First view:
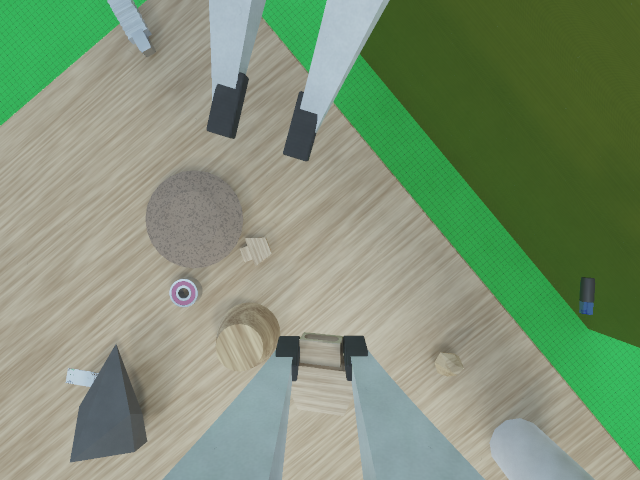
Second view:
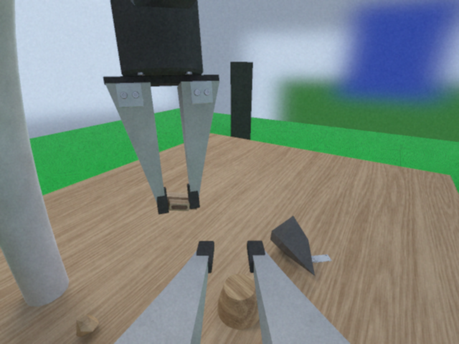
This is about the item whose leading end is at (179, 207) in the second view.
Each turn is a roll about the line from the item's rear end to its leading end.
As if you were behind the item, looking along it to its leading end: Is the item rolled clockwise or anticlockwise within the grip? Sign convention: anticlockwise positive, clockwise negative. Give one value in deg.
12
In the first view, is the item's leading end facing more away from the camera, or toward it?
toward
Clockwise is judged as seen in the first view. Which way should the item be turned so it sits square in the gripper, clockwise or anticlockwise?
anticlockwise
